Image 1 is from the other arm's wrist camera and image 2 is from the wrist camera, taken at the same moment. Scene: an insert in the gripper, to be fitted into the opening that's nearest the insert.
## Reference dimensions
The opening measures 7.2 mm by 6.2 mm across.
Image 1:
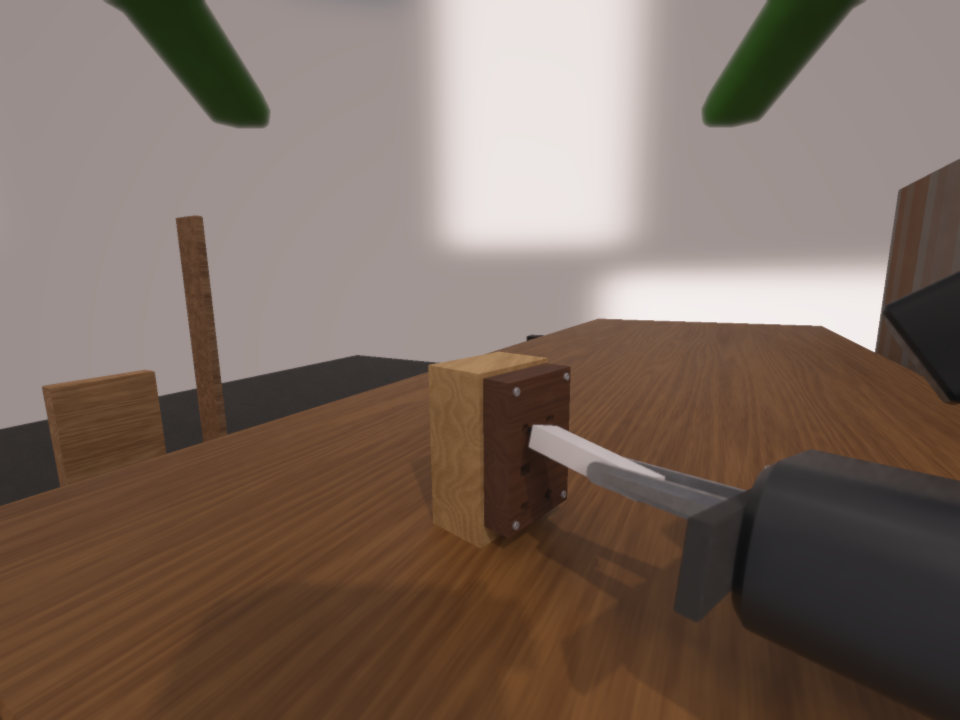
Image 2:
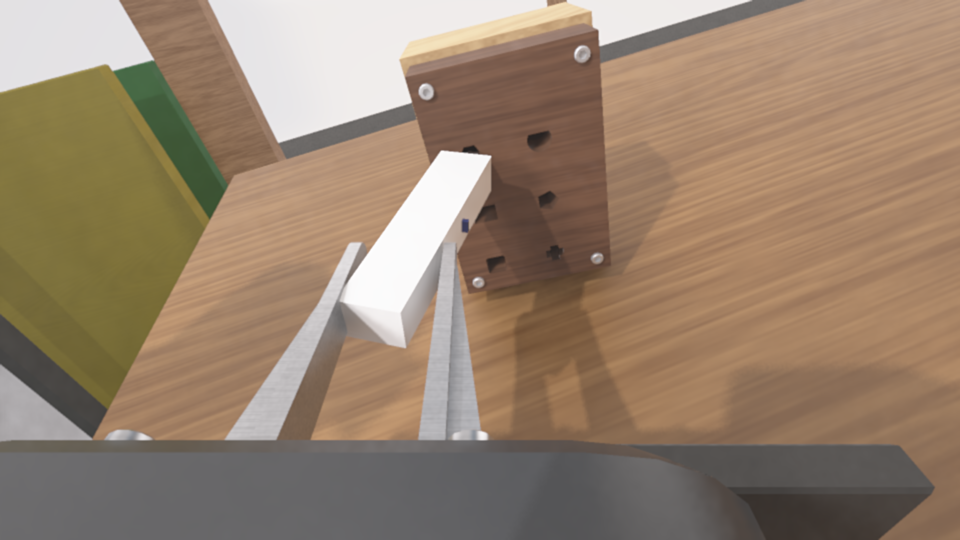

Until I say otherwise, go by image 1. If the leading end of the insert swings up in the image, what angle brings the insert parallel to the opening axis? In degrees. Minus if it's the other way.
-7
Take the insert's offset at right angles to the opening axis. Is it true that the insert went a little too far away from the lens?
Yes
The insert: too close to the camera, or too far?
Too far
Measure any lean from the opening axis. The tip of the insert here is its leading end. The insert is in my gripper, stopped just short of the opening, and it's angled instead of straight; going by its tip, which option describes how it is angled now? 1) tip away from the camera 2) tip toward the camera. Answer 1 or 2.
1
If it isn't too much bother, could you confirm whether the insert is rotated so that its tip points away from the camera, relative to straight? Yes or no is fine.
Yes
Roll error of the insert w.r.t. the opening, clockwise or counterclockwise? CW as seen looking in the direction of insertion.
clockwise
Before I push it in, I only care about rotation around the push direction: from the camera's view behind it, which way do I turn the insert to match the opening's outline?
Counterclockwise
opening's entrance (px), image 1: (525, 429)
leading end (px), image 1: (529, 429)
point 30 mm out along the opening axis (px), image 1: (573, 442)
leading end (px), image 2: (476, 155)
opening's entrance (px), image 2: (470, 155)
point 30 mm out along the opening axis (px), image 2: (473, 192)
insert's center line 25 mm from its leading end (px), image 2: (454, 190)
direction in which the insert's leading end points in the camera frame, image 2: [0.25, -0.61, 0.75]
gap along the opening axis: 1.2 mm
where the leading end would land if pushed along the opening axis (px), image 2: (476, 154)
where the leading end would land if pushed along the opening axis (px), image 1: (527, 429)
